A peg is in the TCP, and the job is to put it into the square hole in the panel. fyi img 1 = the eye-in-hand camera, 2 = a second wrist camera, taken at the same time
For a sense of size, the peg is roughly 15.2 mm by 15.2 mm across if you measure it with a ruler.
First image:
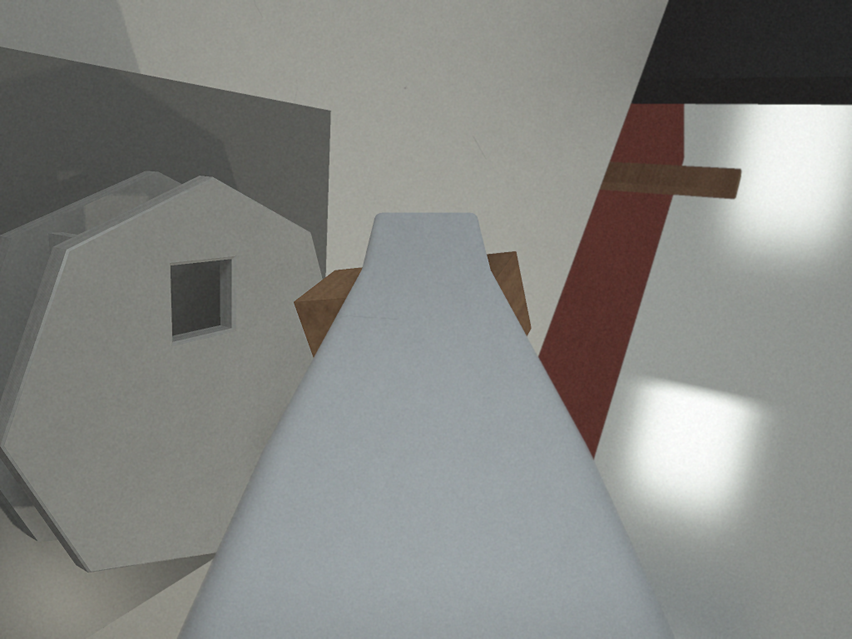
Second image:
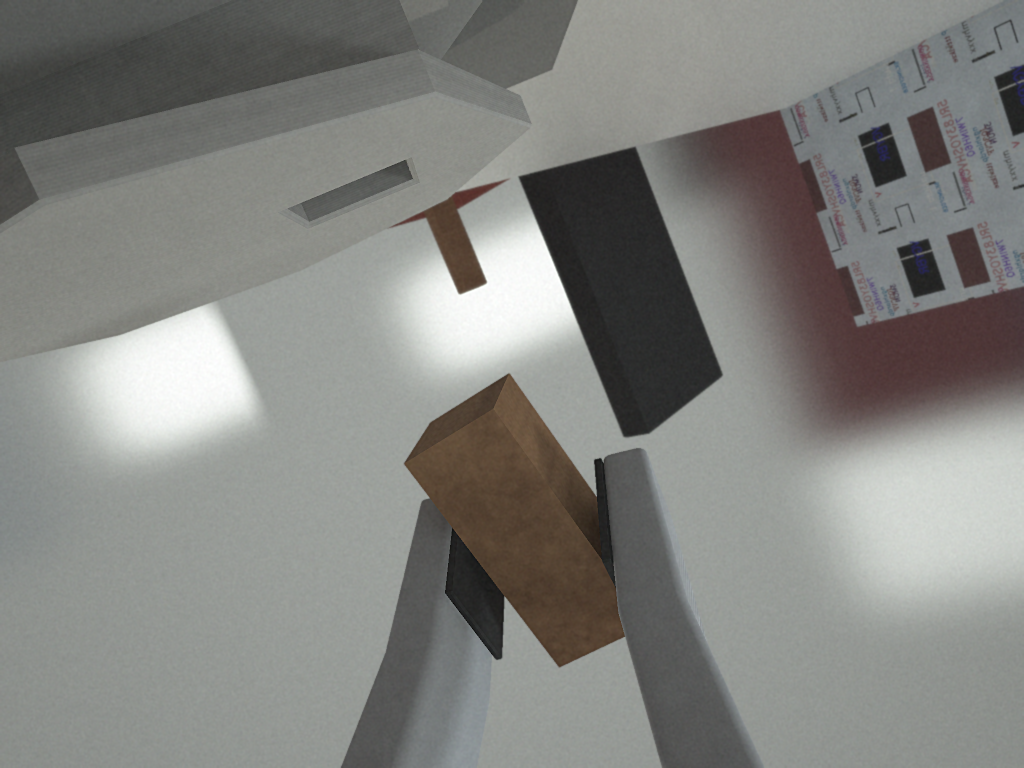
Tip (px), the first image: (327, 320)
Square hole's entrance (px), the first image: (205, 299)
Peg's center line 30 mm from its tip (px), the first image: (467, 311)
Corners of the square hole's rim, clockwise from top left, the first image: (172, 266), (233, 259), (234, 328), (174, 342)
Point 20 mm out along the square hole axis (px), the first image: (272, 314)
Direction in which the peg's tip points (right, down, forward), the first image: [-0.89, 0.05, 0.45]
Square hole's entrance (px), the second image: (355, 196)
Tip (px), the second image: (458, 416)
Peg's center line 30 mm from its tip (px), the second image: (573, 573)
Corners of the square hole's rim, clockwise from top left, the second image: (284, 211), (406, 160), (415, 183), (311, 226)
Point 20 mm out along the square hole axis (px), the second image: (413, 331)
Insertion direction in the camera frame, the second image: [-0.38, -0.92, -0.12]
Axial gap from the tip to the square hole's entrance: 33.6 mm
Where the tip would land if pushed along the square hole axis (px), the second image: (363, 194)
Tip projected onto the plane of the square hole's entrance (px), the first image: (209, 294)
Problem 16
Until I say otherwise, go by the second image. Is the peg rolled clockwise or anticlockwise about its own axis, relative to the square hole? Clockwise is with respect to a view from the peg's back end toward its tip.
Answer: Anticlockwise
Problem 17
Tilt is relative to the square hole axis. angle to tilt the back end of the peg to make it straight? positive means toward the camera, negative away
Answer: +4°
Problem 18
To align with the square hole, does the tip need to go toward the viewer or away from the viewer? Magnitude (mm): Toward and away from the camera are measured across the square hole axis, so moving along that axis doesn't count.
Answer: Toward, 1.0 mm
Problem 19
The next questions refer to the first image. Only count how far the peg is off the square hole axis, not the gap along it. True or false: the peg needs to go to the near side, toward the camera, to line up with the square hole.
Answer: True
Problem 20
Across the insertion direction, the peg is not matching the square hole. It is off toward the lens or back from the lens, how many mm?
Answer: Back from the lens, 0.7 mm.
